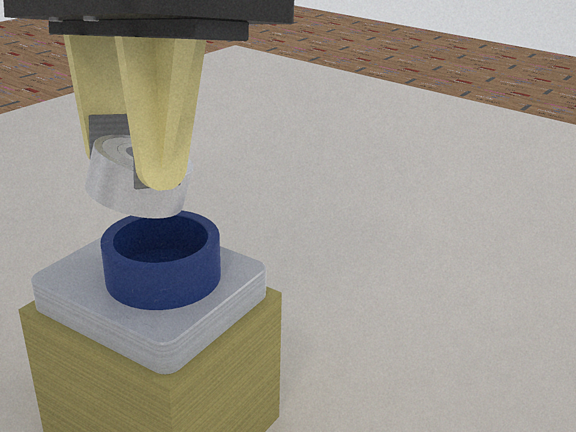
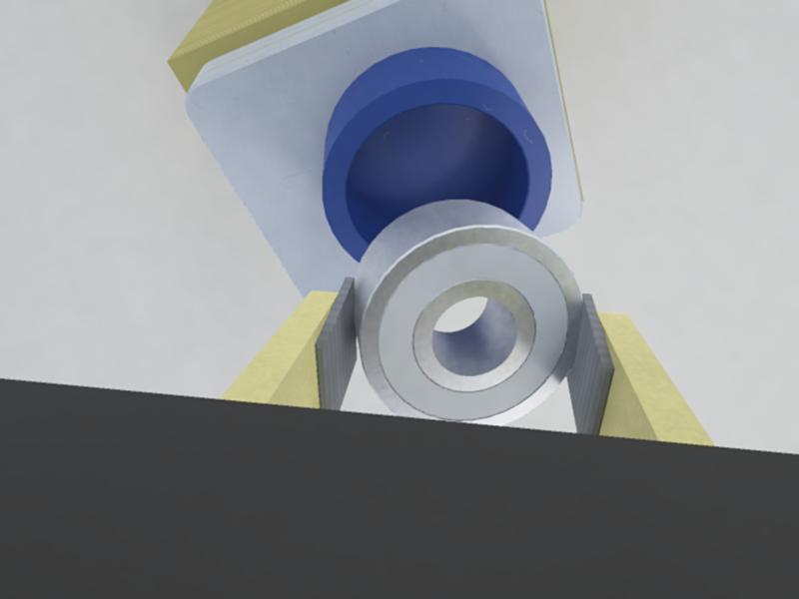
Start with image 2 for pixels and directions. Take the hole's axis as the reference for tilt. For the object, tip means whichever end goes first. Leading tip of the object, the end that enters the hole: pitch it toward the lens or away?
Toward the lens

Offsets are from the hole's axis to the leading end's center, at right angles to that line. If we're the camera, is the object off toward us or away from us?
away from us

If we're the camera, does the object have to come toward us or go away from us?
toward us

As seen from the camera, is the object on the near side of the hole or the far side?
far

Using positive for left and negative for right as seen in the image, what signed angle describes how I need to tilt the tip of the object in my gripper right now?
-8.4°

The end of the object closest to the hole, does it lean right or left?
It leans left.
